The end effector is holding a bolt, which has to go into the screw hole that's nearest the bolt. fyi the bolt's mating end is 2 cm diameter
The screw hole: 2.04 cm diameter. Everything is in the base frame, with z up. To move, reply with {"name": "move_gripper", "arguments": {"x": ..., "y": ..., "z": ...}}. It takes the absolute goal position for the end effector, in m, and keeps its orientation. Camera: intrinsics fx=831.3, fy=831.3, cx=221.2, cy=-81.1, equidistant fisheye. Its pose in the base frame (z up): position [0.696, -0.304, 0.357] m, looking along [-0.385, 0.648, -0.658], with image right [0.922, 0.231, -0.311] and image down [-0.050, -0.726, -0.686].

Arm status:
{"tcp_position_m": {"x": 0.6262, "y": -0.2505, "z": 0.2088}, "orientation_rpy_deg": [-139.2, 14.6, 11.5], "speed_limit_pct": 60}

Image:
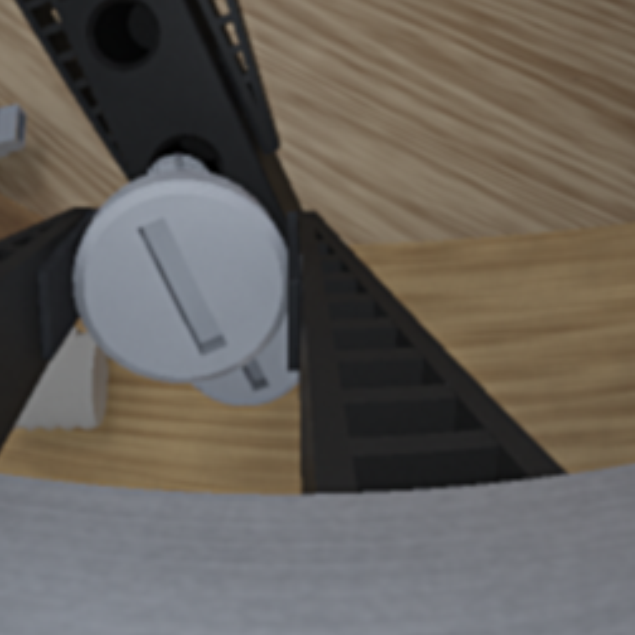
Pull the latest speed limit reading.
60%
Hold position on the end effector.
{"name": "move_gripper", "arguments": {"x": 0.6262, "y": -0.2505, "z": 0.2088}}
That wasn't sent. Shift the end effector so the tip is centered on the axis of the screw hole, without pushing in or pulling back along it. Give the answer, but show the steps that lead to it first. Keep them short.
Now at {"x": 0.6262, "y": -0.2505, "z": 0.2088}
Move by {"x": 0.0001, "y": 0.0000, "z": -0.0001}
x: 0.6262 + 0.0001 = 0.6263
y: -0.2505 + 0.0000 = -0.2505
z: 0.2088 - 0.0001 = 0.2087
So: {"name": "move_gripper", "arguments": {"x": 0.6263, "y": -0.2505, "z": 0.2087}}
